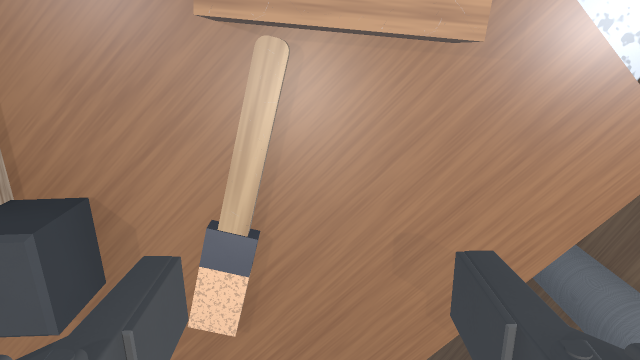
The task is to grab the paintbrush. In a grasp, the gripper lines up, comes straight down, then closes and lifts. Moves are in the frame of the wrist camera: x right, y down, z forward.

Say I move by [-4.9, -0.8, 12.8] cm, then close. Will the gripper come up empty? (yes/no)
no
